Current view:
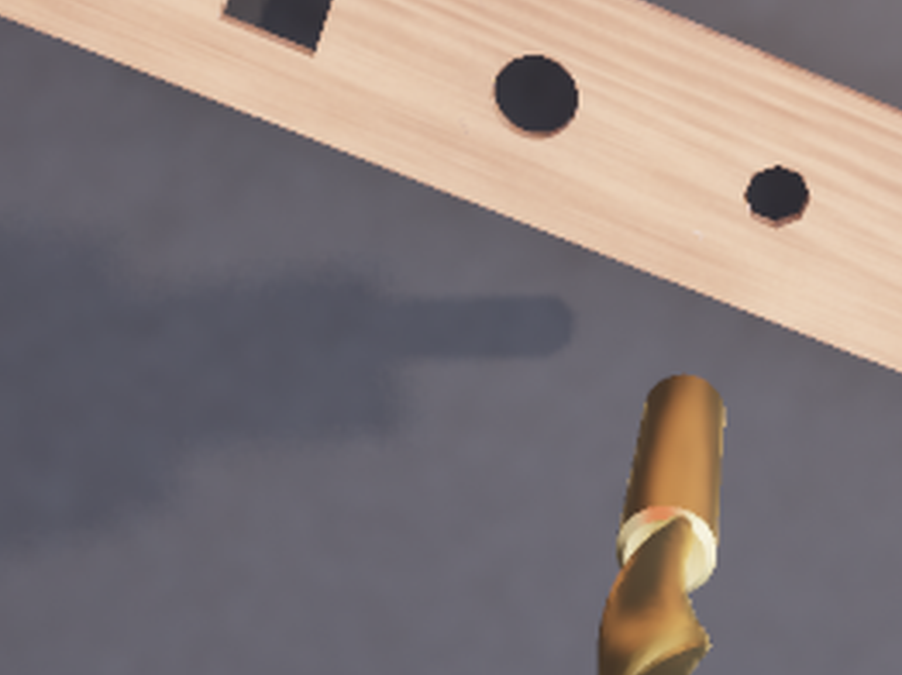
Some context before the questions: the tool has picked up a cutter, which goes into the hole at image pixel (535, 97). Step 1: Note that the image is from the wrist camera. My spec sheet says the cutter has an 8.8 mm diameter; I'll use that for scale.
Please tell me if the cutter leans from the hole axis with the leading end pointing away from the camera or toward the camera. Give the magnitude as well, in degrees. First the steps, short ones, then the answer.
If it were straight, the cutter would be seen about 29° from end-on
It's seen about 23° from end-on
Its rear end leans 29 - 23 = 6° toward the camera, so its leading end points away from the camera
Answer: 6° away
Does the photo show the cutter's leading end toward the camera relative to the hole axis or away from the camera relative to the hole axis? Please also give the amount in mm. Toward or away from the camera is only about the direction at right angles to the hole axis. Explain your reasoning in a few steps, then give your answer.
Leading end at [684, 409], hole at [535, 97]
Gap along the axis ≈ 10.3 mm
Pushed straight in, it lands at [685, 365]
Its miss has a component of 238.6 px away from the camera
Scale that way ≈ 8.27 px/mm
Offset = 238.6 / 8.27 = 28.9 mm
Answer: 28.9 mm away
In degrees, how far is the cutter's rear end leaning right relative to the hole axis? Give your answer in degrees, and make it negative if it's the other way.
-3
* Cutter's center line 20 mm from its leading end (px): [674, 489]
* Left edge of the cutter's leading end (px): [652, 403]
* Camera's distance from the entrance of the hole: 15.3 cm
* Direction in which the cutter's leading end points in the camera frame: [0.05, -0.28, 0.96]
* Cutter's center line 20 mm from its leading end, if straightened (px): [680, 511]
